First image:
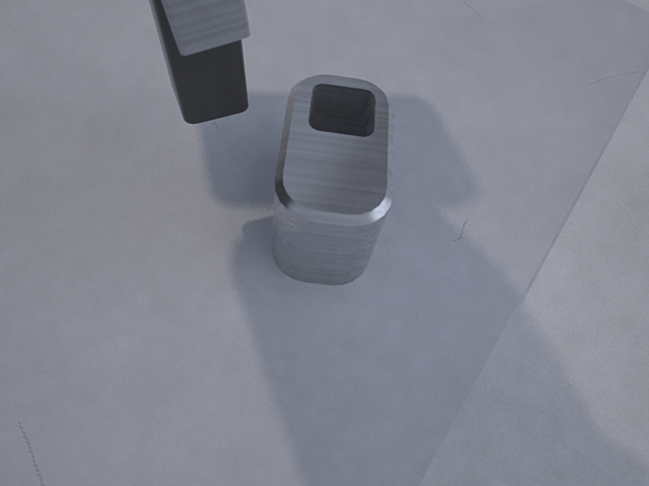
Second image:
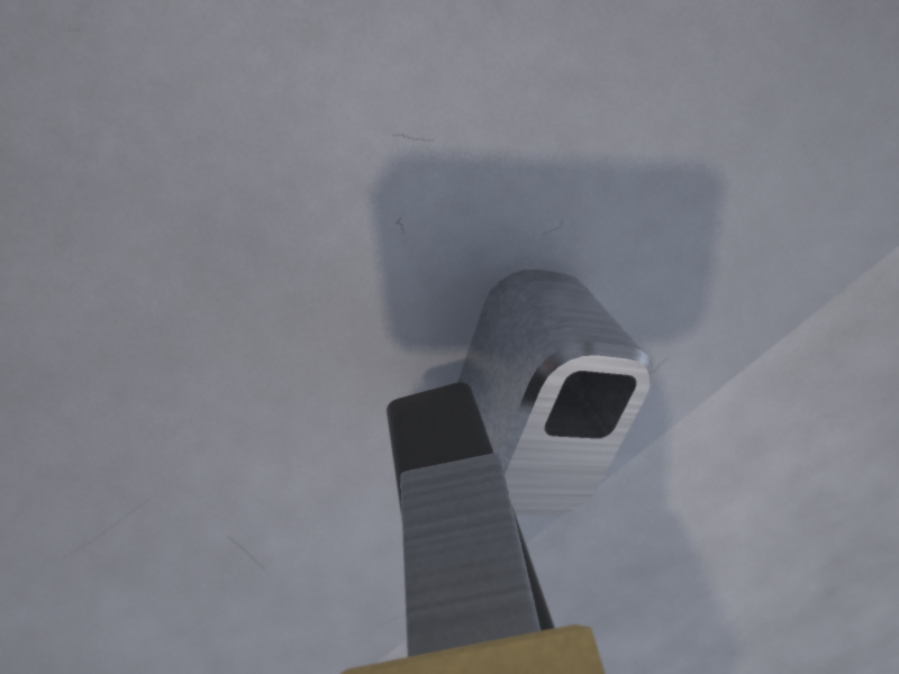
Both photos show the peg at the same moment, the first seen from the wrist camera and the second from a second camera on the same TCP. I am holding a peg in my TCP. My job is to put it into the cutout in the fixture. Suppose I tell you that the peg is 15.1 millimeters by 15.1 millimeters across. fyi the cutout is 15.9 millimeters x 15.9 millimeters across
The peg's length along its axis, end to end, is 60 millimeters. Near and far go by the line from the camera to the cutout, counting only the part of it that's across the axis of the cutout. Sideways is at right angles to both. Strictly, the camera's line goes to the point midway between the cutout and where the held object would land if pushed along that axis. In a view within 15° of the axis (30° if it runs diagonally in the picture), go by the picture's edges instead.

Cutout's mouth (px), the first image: [342, 109]
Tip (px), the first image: [210, 95]
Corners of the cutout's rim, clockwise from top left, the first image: [313, 82], [375, 90], [374, 138], [307, 129]
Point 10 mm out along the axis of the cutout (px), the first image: [348, 77]
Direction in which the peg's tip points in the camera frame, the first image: [-0.05, 0.51, 0.86]
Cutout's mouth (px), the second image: [590, 406]
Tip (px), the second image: [435, 423]
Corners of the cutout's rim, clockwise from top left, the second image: [569, 369], [641, 376], [609, 439], [540, 435]
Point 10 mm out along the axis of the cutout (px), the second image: [614, 441]
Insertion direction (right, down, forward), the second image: [-0.23, -0.53, 0.81]
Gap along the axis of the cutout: 3 mm
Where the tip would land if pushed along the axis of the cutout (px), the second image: [432, 413]
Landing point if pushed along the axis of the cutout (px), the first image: [211, 104]
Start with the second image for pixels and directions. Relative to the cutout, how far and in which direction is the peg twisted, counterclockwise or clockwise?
It's twisted 26° counterclockwise.
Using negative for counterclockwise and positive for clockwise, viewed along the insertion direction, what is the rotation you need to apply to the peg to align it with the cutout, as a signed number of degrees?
+26°
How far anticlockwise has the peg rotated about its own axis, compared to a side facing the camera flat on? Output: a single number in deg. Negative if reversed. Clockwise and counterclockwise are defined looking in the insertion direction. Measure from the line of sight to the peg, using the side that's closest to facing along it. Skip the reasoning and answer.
+1
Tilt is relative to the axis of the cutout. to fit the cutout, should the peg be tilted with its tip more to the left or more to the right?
left
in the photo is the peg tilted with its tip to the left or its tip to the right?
right
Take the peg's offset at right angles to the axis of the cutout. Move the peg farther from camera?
Yes
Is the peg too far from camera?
No
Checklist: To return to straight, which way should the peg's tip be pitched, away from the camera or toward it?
The tip should be pitched 2° toward the camera.
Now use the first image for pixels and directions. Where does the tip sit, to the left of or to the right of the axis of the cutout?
Left
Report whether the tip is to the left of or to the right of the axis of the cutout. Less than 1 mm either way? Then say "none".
Left
